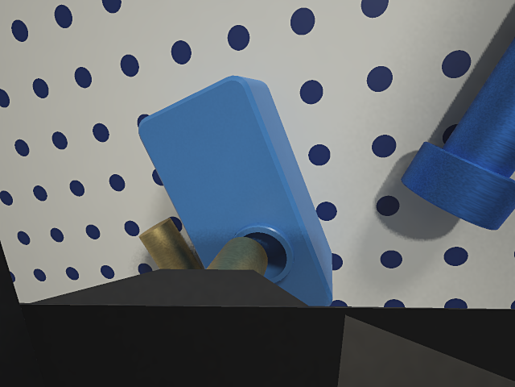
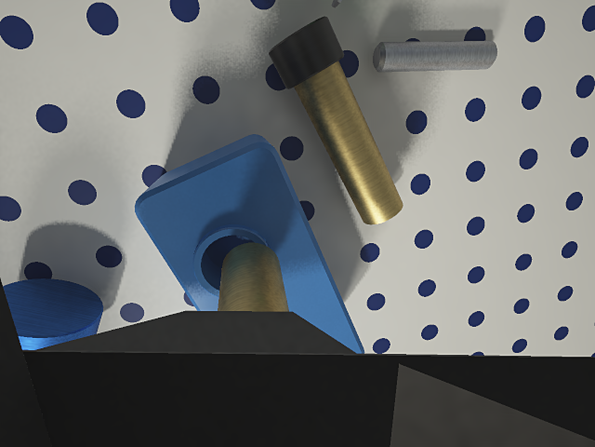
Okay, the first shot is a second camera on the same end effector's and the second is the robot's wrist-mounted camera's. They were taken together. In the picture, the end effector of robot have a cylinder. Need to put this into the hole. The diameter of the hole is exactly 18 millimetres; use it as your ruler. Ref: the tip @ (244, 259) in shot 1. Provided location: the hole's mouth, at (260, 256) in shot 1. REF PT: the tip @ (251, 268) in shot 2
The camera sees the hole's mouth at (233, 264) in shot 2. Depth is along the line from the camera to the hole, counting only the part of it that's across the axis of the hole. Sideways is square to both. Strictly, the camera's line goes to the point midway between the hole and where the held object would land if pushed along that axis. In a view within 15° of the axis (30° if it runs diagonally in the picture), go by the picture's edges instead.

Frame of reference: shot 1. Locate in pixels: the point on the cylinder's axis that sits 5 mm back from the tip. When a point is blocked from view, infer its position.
(240, 266)
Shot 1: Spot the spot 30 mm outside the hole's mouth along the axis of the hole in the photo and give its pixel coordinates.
(234, 319)
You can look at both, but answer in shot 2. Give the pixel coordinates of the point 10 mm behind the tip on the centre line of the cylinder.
(252, 288)
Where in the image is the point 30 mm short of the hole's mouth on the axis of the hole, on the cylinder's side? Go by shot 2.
(232, 327)
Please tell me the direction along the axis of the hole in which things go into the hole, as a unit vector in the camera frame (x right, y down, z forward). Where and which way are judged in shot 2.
[-0.18, -0.31, 0.93]
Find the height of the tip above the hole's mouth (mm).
3.1 mm
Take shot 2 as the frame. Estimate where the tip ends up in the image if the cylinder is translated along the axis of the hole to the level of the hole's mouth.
(250, 263)
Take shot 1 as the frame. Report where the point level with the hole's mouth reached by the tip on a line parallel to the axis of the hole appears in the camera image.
(246, 254)
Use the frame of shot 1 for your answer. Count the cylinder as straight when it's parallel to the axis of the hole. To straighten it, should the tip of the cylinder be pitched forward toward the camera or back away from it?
The tip should be pitched forward toward the camera.
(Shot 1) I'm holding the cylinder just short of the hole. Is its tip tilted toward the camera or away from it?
Away from the camera.
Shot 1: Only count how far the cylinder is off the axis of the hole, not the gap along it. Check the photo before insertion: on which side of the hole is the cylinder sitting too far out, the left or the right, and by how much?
The left, 4.6 mm
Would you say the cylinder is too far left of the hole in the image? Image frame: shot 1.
Yes
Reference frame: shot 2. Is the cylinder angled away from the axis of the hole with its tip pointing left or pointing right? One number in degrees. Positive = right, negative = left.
1
